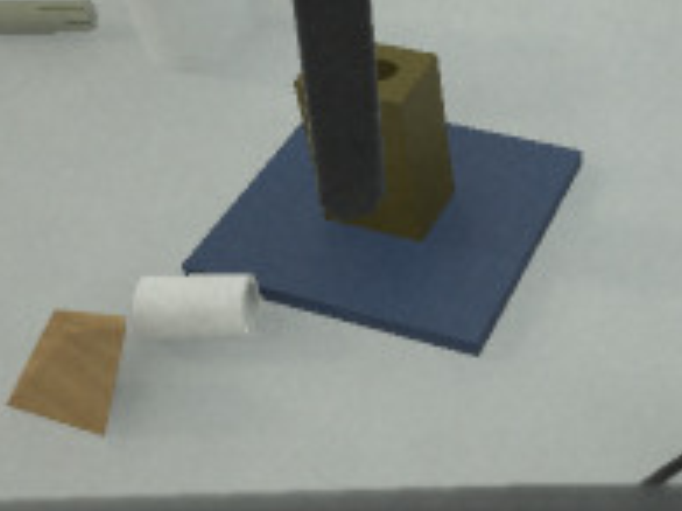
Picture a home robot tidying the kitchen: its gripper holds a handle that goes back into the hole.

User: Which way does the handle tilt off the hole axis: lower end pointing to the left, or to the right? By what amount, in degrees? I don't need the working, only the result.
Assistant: 4° left

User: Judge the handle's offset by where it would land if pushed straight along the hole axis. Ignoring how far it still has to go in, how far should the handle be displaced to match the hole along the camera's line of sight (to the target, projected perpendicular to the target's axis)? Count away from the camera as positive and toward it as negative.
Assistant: +45 mm

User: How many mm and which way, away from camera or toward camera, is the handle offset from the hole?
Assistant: 45 mm toward the camera.

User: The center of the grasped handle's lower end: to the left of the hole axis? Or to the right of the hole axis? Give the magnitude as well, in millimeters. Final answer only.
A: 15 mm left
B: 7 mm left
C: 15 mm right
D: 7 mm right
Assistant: B

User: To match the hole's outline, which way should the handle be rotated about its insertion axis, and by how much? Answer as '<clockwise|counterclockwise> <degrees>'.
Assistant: clockwise 38

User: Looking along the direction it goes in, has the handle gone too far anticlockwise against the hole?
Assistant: Yes
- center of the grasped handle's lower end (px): (354, 212)
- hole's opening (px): (366, 67)
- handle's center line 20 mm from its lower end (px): (344, 118)
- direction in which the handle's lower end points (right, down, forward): [-0.03, 0.77, 0.64]
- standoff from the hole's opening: 2 mm
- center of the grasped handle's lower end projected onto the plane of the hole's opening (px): (356, 221)
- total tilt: 4°
